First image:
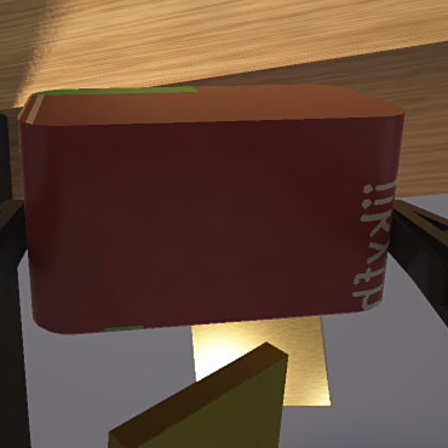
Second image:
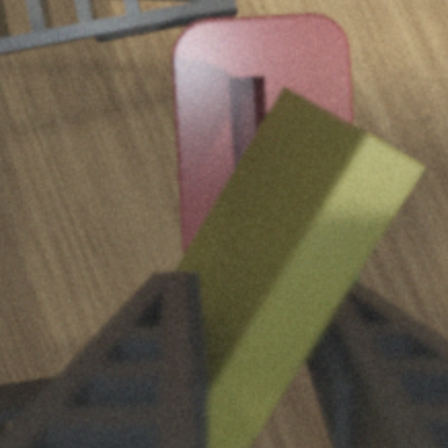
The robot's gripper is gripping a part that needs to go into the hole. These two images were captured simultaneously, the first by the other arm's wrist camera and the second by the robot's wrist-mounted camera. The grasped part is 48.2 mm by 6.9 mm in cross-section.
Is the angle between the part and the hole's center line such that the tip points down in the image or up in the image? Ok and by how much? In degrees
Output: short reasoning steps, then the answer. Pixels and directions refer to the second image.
Tip at (232, 208)
50 mm back along its center line: (253, 279)
If it were straight, that would be at (254, 265)
The difference has a component of 13.8 px down in the image
At about 7.42 px/mm, that's 13.8 / 7.42 = 1.9 mm
Its back end leans asin(1.9 / 50) = 2° that way, so its tip points up in the image
Final answer: 2 degrees up

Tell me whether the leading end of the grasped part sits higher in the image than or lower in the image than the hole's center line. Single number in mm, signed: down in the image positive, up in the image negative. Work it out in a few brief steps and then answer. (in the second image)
Tip at (232, 208), hole at (252, 194)
Gap along the axis ≈ 21.9 mm
Pushed straight in, it lands at (226, 192)
Its miss has a component of 2.2 px up in the image
Scale that way ≈ 4.78 px/mm
Offset = 2.2 / 4.78 = 0.5 mm
Final answer: -0.5

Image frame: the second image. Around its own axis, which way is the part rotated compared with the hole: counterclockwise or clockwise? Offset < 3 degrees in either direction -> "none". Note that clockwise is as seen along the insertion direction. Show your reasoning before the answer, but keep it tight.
Across its tip, its midline runs from (167, 317) to (300, 94)
Matched to the hole, that would run from (239, 334) to (225, 77)
So it's rolled about 33° clockwise
Final answer: Clockwise

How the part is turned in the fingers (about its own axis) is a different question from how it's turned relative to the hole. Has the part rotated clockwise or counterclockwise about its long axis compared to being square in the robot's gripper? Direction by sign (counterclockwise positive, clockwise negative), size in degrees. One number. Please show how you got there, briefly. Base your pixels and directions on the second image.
Across its tip, its midline runs from (167, 317) to (300, 94)
Square in the fingers, that would run from (233, 334) to (231, 77)
So it's rolled about 31° clockwise
Final answer: -31
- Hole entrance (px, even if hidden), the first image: (201, 286)
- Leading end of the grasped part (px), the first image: (208, 388)
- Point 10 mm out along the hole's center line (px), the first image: (200, 326)
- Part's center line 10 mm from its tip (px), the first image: (205, 426)
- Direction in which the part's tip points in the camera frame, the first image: [0.04, -0.96, -0.27]
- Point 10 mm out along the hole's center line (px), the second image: (256, 201)
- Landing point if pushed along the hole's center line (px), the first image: (210, 298)
